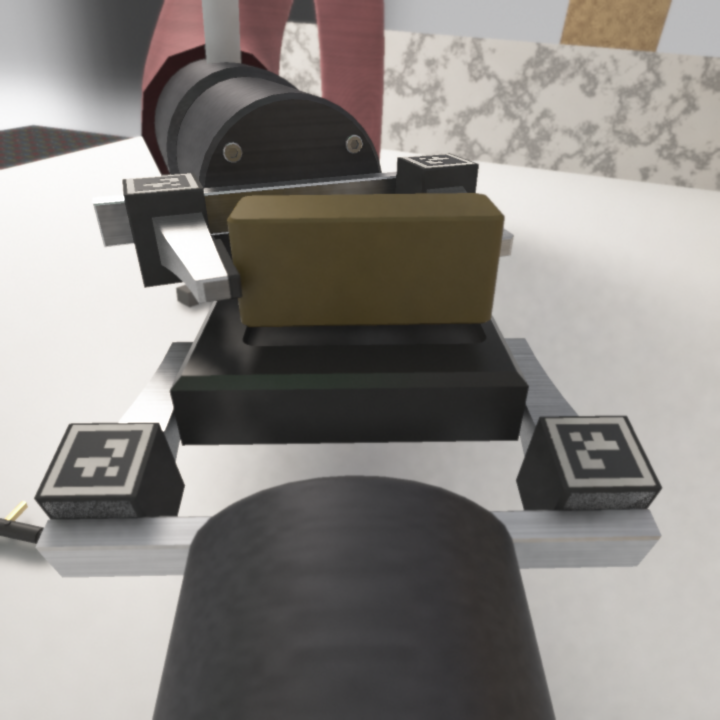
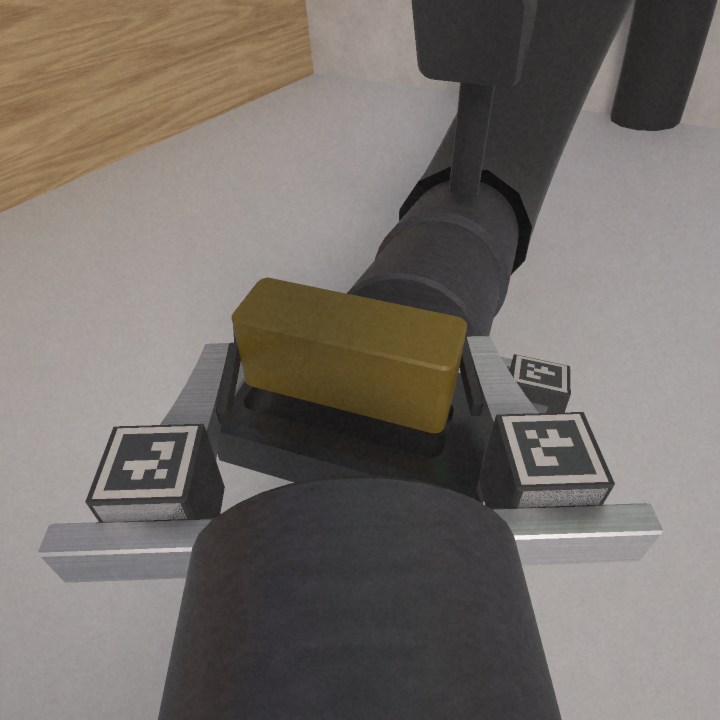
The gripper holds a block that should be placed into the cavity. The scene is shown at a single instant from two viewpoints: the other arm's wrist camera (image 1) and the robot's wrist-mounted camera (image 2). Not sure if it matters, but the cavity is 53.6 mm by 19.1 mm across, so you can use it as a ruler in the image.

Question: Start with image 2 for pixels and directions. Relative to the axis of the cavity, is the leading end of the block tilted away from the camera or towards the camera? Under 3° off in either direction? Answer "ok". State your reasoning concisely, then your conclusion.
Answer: If it were straight, the block would be seen about 43° from end-on
It's seen about 43° from end-on
Its back end leans 43 - 43 = 0°
Answer: ok
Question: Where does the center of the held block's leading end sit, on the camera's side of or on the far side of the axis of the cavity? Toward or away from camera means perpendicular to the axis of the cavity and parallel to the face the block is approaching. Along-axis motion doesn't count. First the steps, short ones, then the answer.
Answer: Image 2: leading end at [349, 384], cavity at [347, 404]
Image 1: leading end at [365, 307], cavity at [364, 324]
Let g be the gap along the axis, d the offset away from image 2's camera, and s the offset to the right in image 2
s ≈ 0.6 mm
In image 2 it looks 5.2 mm out along the axis: 0.65 g + 0.76 d = 5.2
In image 1 it looks 3.6 mm out along the axis: 0.89 g - 0.43 d - 0.18 s = 3.6
Solving: g = 5.3 mm, d = 2.3 mm
Answer: far side
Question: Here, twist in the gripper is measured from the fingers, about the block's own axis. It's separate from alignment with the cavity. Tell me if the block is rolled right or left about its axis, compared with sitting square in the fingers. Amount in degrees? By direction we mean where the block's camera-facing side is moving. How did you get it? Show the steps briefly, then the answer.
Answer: Across its leading end, its midline runs from [259, 362] to [447, 408]
Square in the fingers, that would run from [249, 387] to [448, 382]
So it's rolled about 20° left
Answer: left, 20°
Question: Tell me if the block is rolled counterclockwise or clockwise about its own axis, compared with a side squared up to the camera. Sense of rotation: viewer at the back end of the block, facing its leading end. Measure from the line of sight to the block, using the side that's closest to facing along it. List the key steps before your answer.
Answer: Across its leading end, its midline runs from [259, 362] to [447, 408]
Square to the camera, that would run from [249, 386] to [448, 382]
So it's rolled about 20° clockwise
Answer: clockwise
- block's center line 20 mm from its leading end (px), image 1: [365, 217]
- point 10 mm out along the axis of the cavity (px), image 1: [364, 283]
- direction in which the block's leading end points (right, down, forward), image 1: [0.01, 0.85, 0.52]
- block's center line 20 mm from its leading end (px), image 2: [348, 326]
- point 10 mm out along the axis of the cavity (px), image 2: [347, 378]
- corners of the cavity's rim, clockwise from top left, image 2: [270, 358], [456, 402], [440, 460], [239, 406]
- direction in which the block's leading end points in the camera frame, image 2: [0.00, 0.71, 0.71]
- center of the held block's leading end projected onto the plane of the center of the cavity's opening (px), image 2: [349, 398]
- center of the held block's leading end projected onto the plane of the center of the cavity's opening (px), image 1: [365, 328]
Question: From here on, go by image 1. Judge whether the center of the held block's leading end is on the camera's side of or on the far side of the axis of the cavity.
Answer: camera's side
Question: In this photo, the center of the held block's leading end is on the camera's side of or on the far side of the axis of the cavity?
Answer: camera's side
